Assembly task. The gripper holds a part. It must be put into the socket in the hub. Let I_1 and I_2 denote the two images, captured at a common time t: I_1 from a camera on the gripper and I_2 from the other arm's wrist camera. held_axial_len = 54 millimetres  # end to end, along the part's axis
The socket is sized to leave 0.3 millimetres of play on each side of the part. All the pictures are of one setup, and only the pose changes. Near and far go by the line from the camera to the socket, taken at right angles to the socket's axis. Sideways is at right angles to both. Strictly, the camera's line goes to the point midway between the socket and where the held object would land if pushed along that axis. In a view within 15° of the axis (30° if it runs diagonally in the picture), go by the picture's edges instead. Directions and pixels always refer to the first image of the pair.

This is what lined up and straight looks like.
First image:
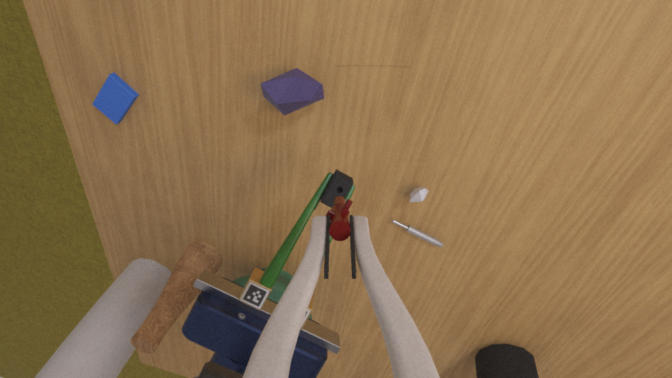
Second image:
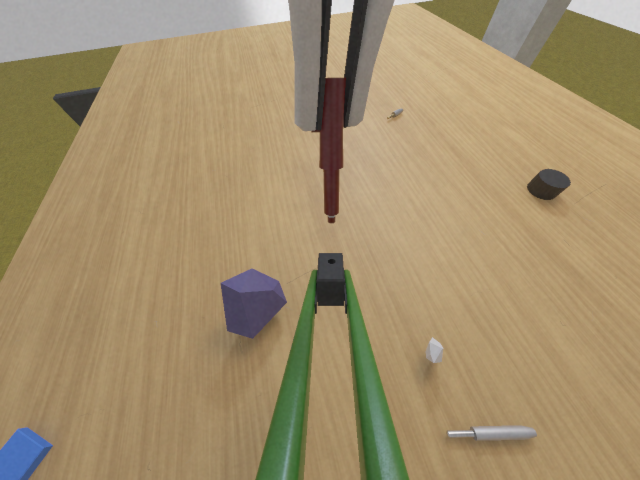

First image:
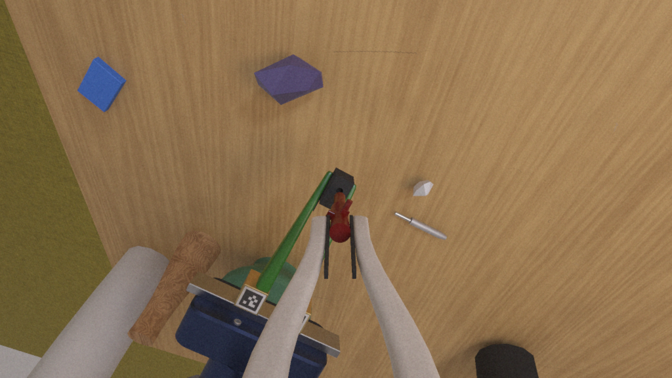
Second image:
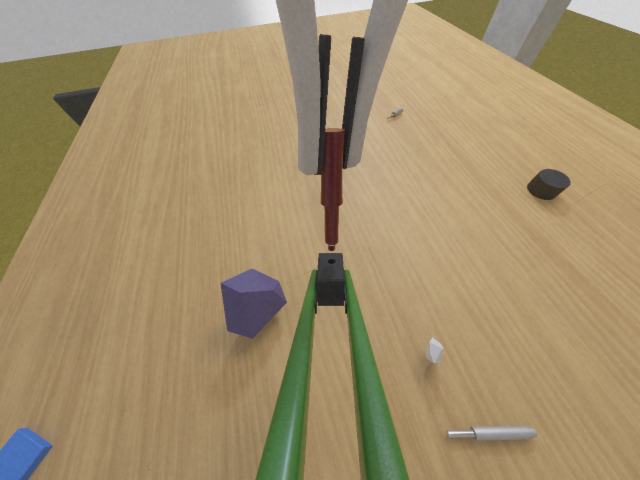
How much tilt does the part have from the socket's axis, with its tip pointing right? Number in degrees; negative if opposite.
0
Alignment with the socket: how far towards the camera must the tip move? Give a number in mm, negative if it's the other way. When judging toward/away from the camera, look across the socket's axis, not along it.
-0.1
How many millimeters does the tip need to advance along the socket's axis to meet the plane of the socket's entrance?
7.6 mm

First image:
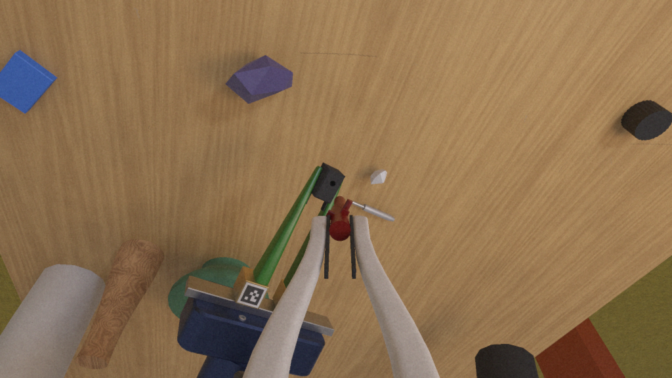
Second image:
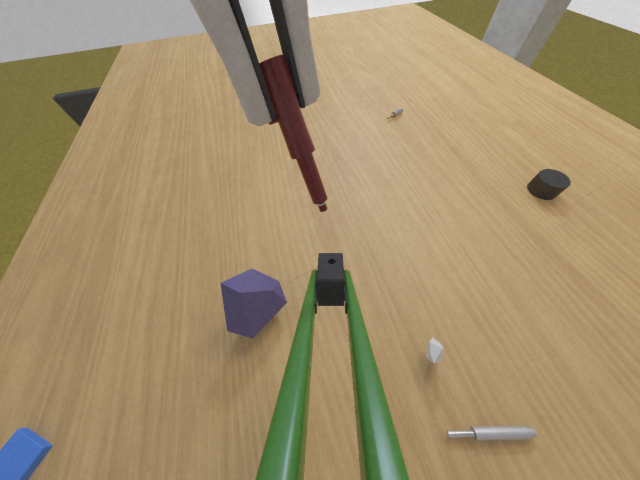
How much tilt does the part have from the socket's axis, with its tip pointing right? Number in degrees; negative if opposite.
16
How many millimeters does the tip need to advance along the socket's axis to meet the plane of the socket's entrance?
30.0 mm

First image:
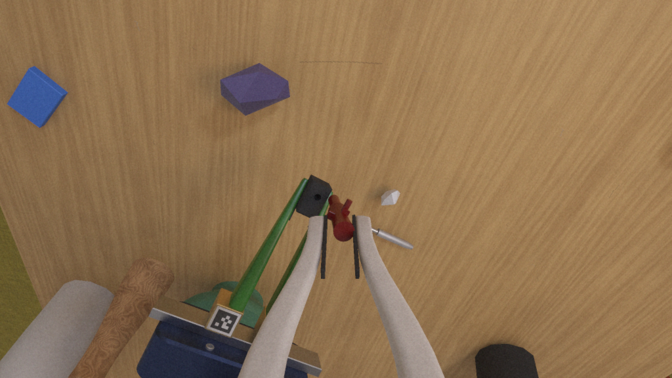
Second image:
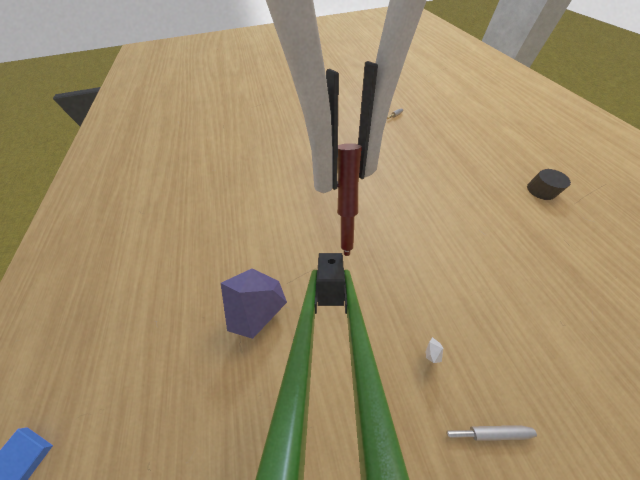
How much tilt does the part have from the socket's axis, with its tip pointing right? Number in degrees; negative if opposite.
3
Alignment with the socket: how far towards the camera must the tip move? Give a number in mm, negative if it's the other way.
3.5
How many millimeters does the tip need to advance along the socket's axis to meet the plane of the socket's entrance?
1.5 mm
